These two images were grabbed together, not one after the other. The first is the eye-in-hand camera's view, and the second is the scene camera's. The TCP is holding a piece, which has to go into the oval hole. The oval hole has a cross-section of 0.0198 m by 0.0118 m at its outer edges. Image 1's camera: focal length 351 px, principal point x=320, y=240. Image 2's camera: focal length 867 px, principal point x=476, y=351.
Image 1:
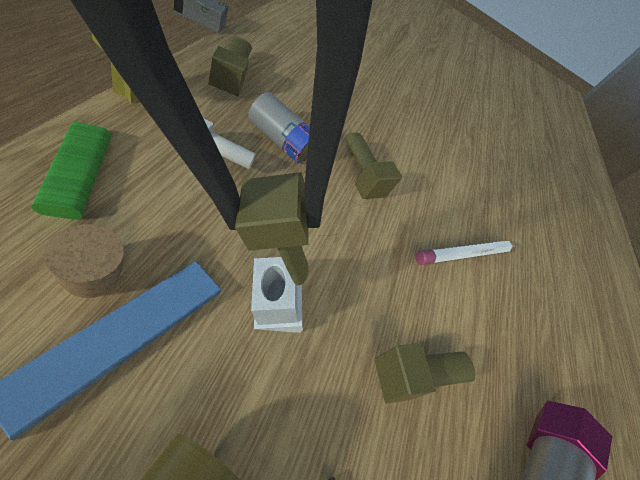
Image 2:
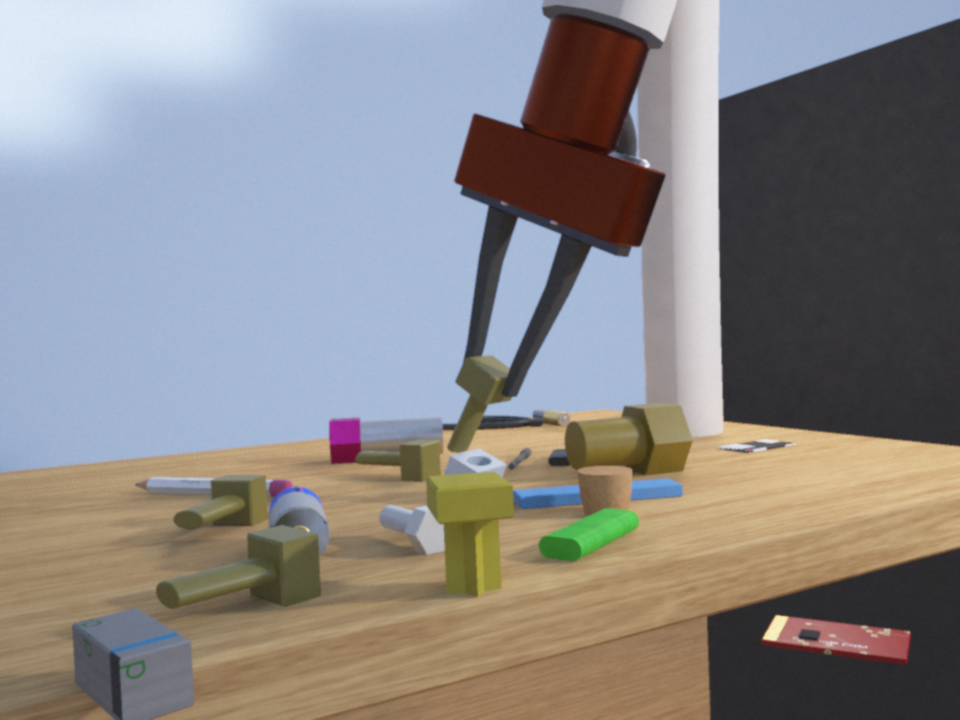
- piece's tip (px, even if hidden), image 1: x=299, y=270
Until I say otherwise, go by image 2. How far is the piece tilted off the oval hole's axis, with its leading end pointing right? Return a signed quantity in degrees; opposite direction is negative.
-6
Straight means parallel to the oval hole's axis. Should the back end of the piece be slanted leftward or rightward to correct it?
It should be slanted leftward.
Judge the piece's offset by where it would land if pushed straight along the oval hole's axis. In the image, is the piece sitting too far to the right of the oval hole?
No
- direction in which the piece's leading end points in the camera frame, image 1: [0.16, 0.56, 0.81]
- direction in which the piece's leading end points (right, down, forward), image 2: [-0.37, 0.86, 0.35]
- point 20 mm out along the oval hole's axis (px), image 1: x=268, y=262
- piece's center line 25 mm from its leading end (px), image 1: x=288, y=243
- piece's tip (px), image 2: x=457, y=448
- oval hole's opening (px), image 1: x=273, y=282
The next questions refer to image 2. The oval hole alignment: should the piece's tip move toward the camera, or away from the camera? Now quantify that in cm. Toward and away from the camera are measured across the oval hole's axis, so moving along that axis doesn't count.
0.27 cm toward
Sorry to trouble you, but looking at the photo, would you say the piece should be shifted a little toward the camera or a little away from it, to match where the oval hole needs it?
toward
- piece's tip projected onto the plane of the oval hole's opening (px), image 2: x=456, y=451
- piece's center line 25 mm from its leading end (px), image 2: x=473, y=412
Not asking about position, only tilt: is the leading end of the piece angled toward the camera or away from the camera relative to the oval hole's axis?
away
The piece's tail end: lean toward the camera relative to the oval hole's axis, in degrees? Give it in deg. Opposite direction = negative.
5
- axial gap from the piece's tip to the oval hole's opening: 0.18 cm
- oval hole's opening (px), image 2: x=478, y=460
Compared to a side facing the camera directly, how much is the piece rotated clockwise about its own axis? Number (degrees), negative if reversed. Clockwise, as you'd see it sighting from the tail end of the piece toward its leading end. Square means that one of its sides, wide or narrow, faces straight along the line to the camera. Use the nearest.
32
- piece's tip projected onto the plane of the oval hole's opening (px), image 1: x=300, y=272
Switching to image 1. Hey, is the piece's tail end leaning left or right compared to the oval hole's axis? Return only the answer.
left
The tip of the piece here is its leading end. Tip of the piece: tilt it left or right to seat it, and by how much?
Left by 8°
